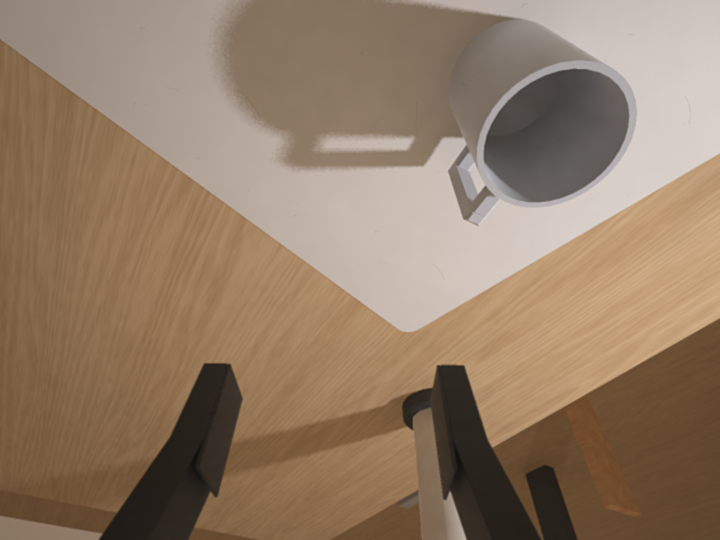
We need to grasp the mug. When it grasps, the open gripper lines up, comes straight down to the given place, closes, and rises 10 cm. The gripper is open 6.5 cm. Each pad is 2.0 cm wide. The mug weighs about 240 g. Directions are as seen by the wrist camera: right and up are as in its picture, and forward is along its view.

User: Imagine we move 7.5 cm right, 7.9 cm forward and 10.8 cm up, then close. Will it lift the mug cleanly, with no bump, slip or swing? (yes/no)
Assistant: yes

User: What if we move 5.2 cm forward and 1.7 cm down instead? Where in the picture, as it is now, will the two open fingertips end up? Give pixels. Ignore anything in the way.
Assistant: [271, 387] and [412, 388]

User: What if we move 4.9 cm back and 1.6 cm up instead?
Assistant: [168, 370] and [474, 372]

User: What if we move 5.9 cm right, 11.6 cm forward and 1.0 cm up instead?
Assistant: [388, 313] and [494, 313]

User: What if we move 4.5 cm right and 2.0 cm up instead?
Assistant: [372, 321] and [569, 322]

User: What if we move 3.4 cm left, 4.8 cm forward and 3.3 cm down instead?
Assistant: [194, 426] and [338, 427]

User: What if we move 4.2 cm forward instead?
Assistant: [266, 355] and [415, 356]

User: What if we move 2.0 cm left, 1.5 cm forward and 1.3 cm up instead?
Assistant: [196, 334] and [372, 335]

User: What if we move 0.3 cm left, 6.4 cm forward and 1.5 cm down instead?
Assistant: [271, 376] and [404, 377]
